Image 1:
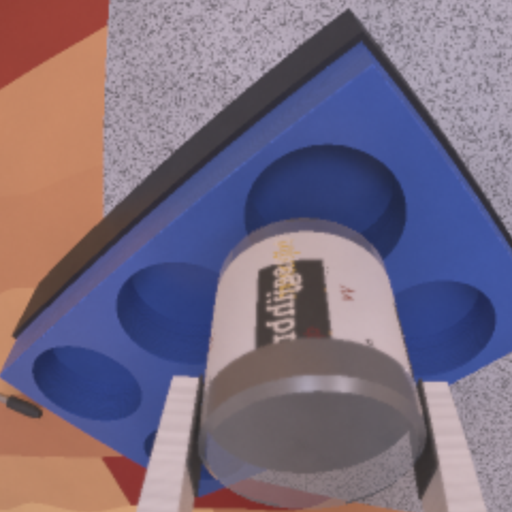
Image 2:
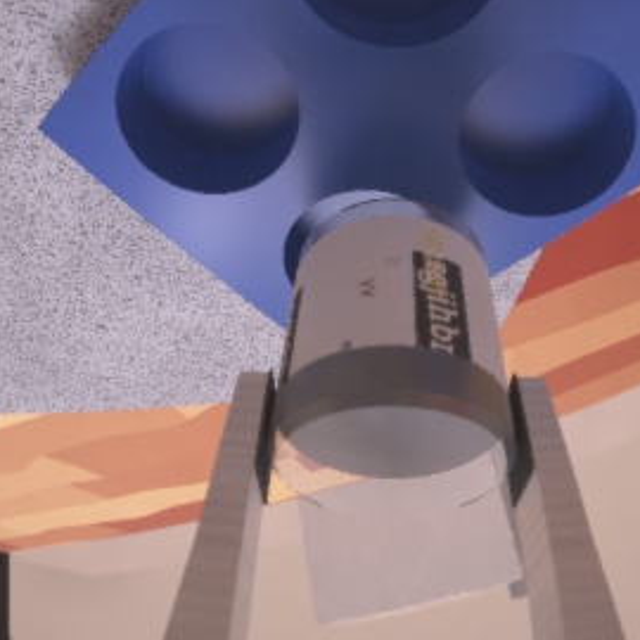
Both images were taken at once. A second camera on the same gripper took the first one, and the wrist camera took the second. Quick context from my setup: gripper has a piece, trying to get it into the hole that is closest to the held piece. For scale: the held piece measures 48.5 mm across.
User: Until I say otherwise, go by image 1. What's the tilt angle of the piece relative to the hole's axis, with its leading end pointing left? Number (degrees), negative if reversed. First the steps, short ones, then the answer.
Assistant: Leading end at (302, 287)
50 mm back along its center line: (311, 427)
If it were straight, that would be at (305, 431)
The difference has a component of 6.2 px right
At about 4.54 px/mm, that's 6.2 / 4.54 = 1.4 mm
Its tail end leans asin(1.4 / 50) = 2° that way, so its leading end points left
Answer: 2

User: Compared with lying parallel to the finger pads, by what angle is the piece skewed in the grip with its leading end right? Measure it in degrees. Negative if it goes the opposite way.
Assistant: -1

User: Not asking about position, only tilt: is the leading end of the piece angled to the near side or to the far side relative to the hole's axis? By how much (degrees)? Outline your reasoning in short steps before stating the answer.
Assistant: If it were straight, the piece would be seen about 40° from end-on
It's seen about 38° from end-on
Its tail end leans 40 - 38 = 2° to the near side, so its leading end points to the far side
Answer: 2 deg to the far side

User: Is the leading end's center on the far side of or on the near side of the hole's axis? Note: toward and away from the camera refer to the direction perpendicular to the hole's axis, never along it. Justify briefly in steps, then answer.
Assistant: Image 1: leading end at (302, 287), hole at (325, 218)
Image 2: leading end at (392, 270), hole at (366, 261)
Let g be the gap along the axis, d the offset away from image 1's camera, and s the offset to the right in image 1
s ≈ -7.9 mm
In image 1 it looks 18.8 mm out along the axis: 0.54 g + 0.84 d + 0.04 s = 18.8
In image 2 it looks 2.2 mm out along the axis: 0.63 g - 0.78 d + 0.07 s = 2.2
Solving: g = 18.1 mm, d = 11.1 mm
Answer: far side
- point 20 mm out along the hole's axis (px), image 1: (329, 258)
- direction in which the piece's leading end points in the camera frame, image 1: [0.00, -0.60, 0.80]
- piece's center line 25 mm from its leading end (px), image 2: (392, 343)
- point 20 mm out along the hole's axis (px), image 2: (365, 308)
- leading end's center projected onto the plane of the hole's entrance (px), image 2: (391, 229)
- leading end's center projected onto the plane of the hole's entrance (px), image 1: (302, 250)

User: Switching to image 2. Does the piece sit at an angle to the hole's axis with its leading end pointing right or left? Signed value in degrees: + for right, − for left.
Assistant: 1

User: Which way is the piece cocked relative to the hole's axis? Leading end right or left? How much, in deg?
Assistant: 1 deg right
